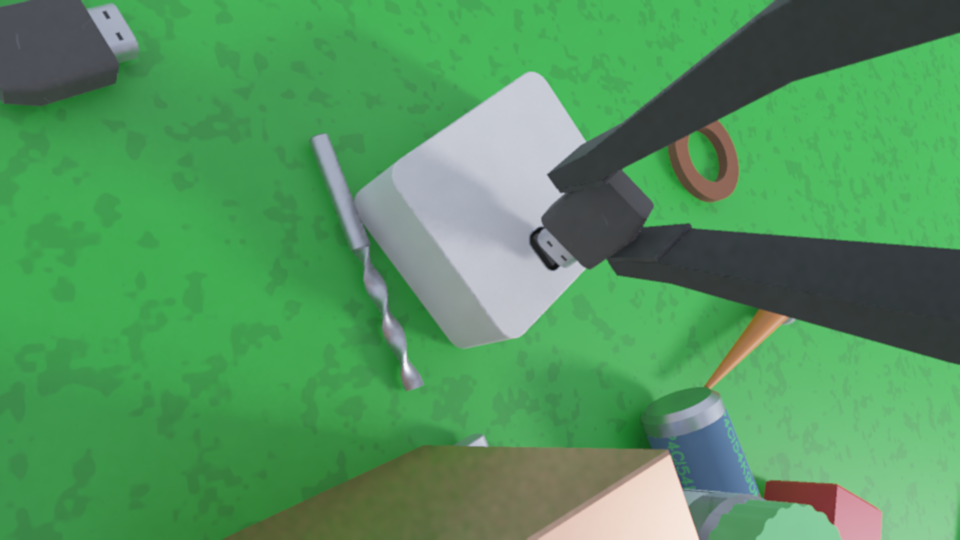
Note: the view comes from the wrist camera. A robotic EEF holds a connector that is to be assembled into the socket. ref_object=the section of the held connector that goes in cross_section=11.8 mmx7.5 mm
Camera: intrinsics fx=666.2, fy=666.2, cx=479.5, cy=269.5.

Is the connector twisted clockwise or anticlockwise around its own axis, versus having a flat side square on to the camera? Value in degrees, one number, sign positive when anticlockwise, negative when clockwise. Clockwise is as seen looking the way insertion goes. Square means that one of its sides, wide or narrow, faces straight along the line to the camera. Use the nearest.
10
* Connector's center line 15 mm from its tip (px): [592, 220]
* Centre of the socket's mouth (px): [547, 248]
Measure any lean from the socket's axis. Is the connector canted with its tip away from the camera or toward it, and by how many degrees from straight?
Tip toward the camera, 6°
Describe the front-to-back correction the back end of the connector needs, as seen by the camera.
Leaning toward the camera
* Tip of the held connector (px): [555, 248]
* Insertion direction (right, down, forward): [-0.54, 0.21, 0.82]
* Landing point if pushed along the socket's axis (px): [548, 251]
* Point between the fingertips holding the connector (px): [599, 210]
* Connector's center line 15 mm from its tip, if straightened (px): [593, 234]
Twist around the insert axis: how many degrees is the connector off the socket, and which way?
4°, counterclockwise
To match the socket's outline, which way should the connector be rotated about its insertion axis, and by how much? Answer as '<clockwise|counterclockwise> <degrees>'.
clockwise 4
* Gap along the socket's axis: 0.0032 m
